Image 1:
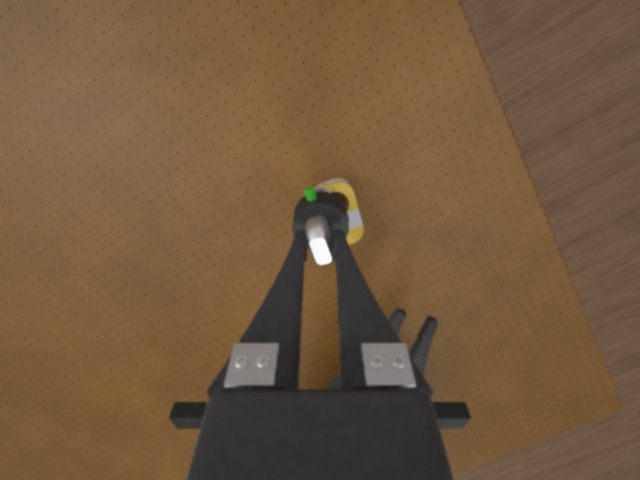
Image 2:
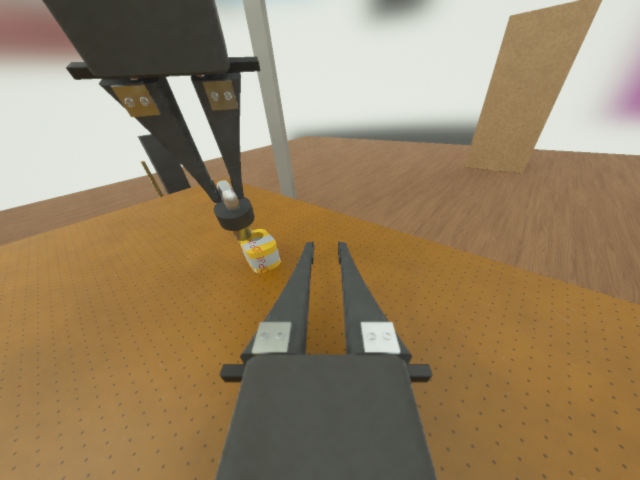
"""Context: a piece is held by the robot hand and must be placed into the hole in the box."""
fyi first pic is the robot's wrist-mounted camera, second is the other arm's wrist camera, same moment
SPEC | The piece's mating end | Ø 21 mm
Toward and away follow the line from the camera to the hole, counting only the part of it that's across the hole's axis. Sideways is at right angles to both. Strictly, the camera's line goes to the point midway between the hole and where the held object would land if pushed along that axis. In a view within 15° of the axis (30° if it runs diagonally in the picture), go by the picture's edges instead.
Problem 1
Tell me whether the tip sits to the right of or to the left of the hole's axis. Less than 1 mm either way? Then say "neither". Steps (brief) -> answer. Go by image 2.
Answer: Tip at (243, 234), hole at (254, 236)
Gap along the axis ≈ 2.8 mm
Pushed straight in, it lands at (244, 236)
Its miss has a component of 9.9 px to the left
Scale that way ≈ 0.85 px/mm
Offset = 9.9 / 0.85 = 11.6 mm
Answer: Left
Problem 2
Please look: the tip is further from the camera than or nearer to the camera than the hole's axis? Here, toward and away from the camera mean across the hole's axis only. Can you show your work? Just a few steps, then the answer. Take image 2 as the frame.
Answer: Image 2: tip at (243, 234), hole at (254, 236)
Image 1: tip at (320, 199), hole at (336, 205)
Let g be the gap along the axis, d the offset away from image 2's camera, and s the offset to the right in image 2
s ≈ -11.7 mm
In image 2 it looks 5.6 mm out along the axis: 0.87 g + 0.49 d + 0.01 s = 5.6
In image 1 it looks -6.7 mm out along the axis: 0.21 g - 0.98 d + 0.05 s = -6.7
Solving: g = 2.7 mm, d = 6.8 mm
Answer: Further
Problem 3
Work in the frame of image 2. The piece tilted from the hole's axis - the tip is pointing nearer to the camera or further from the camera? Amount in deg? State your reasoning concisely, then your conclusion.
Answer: If it were straight, the piece would be seen about 62° from end-on
It's seen about 47° from end-on
Its tail end leans 62 - 47 = 15° nearer to the camera, so its tip points further from the camera
Answer: 15° further
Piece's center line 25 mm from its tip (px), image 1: (320, 214)
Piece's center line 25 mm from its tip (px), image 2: (237, 219)
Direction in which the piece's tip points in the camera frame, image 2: [-0.02, 0.64, 0.77]
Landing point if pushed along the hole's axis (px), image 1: (320, 198)
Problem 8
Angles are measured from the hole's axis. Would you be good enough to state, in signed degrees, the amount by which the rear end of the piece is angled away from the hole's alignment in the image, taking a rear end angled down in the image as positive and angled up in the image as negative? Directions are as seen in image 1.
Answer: +15°
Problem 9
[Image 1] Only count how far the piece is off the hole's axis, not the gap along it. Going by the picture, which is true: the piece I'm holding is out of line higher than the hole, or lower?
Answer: higher
